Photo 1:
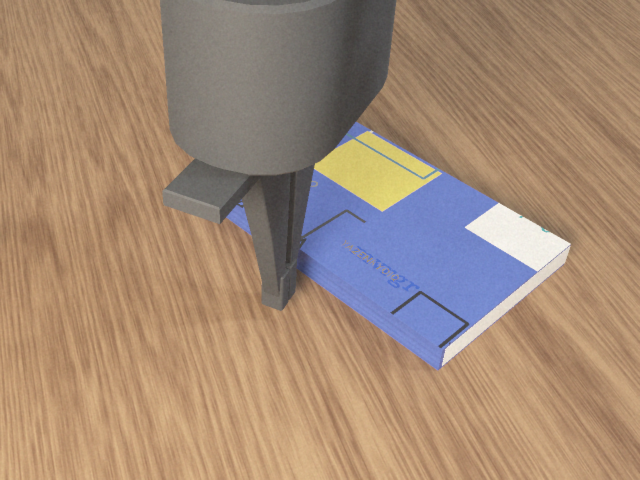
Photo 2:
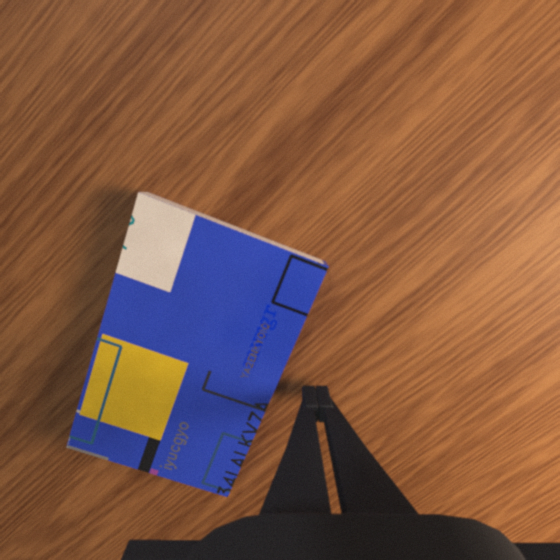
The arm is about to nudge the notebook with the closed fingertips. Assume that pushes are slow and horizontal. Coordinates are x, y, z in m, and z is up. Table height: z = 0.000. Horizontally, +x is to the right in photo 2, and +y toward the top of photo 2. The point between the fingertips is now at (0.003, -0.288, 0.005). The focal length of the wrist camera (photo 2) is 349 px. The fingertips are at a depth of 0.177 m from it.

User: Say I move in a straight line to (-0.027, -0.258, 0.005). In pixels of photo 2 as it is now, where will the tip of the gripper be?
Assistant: (254, 337)

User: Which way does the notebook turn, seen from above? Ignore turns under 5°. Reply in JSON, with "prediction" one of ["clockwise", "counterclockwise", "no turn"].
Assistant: {"prediction": "counterclockwise"}
